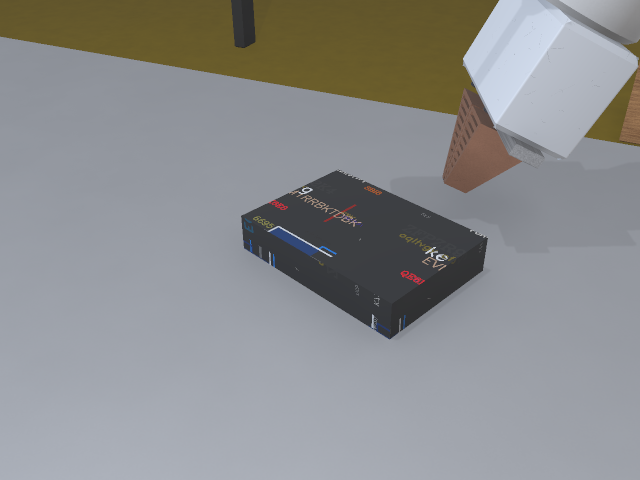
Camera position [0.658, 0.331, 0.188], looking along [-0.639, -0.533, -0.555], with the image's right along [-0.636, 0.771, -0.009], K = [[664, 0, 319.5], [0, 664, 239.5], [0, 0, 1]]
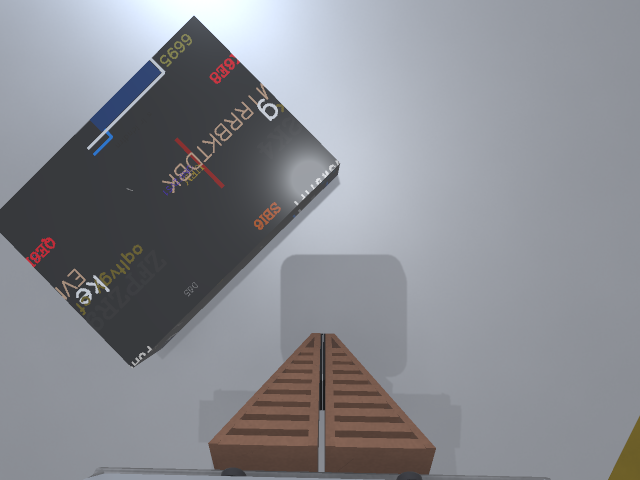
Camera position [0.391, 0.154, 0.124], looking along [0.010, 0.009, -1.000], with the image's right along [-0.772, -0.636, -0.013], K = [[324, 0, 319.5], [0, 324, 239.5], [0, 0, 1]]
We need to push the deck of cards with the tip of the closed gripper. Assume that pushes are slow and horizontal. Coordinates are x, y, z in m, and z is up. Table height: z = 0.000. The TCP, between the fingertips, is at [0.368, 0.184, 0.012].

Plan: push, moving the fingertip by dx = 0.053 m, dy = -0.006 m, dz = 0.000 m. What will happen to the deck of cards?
It slides along with almost no turn.

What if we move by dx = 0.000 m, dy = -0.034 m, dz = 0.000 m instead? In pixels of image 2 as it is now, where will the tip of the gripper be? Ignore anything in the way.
[385, 272]

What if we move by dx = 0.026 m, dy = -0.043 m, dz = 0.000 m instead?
[344, 205]

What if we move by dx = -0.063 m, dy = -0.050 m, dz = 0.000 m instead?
[556, 353]
